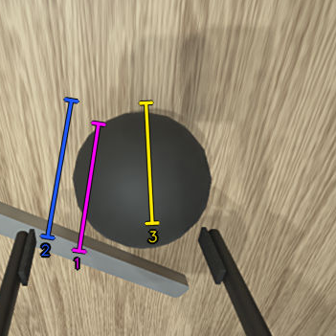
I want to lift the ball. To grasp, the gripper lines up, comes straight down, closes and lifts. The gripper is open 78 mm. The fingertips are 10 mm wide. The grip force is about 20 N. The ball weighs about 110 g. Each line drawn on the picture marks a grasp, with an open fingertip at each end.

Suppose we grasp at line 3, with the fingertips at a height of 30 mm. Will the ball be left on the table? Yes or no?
No
